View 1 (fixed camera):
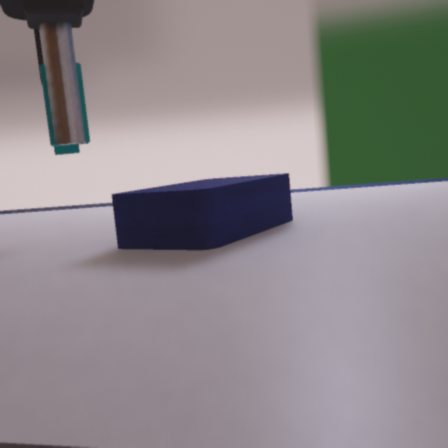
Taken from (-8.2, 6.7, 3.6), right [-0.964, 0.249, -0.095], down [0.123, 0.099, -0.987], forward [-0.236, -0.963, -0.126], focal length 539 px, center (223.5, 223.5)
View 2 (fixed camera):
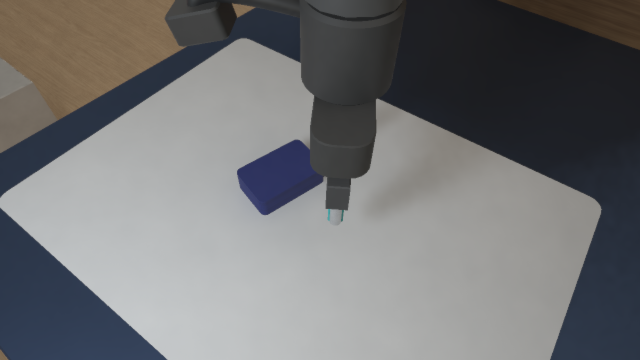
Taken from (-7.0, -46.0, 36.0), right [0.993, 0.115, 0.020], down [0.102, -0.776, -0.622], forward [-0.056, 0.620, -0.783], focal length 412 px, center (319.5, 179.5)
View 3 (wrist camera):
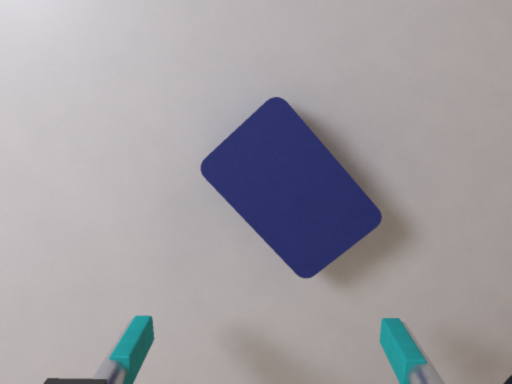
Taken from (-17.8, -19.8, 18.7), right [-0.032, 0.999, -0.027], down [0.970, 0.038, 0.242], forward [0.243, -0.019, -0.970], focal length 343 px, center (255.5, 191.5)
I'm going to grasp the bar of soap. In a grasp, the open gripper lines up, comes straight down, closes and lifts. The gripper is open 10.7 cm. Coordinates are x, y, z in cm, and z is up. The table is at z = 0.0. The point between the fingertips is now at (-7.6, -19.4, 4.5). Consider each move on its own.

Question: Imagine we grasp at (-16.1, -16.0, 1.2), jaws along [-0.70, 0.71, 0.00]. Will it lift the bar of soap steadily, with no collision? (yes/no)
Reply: no

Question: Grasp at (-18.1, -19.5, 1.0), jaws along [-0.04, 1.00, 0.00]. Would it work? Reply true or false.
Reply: false

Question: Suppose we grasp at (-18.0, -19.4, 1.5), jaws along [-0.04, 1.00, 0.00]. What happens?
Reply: It slips out as the fingers close.

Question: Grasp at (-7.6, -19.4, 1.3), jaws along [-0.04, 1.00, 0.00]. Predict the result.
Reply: The fingers miss it, and close on air.

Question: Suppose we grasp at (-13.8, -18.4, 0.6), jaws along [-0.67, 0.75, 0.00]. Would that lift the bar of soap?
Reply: Yes.

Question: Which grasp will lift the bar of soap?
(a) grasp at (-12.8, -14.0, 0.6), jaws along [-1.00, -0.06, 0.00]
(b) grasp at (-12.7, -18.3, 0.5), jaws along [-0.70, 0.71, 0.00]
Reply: (b)

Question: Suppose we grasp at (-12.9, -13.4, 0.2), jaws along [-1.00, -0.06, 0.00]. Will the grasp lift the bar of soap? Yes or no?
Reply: No

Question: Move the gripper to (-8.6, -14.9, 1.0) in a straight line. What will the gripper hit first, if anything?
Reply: Nothing

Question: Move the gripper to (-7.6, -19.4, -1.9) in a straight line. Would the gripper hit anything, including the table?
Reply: Yes
